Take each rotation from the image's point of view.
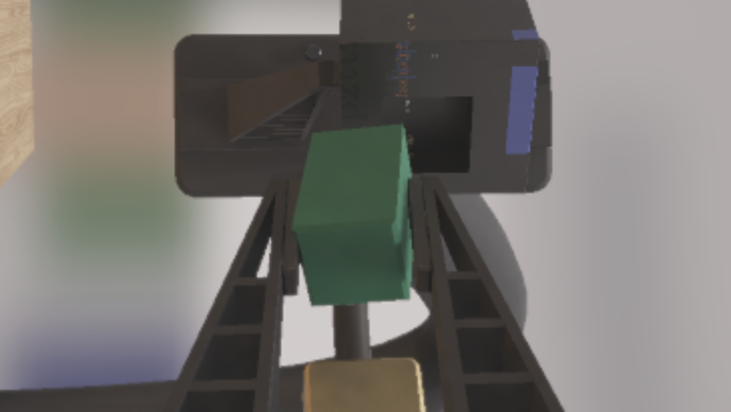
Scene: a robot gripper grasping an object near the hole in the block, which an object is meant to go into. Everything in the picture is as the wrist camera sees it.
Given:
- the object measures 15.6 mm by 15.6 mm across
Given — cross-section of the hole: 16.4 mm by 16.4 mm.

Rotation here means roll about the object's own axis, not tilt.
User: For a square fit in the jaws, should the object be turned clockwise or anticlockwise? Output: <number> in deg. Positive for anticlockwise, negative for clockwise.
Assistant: -8

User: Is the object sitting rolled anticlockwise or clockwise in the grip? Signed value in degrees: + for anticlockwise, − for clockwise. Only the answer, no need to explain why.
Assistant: 8

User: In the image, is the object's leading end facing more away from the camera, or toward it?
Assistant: away
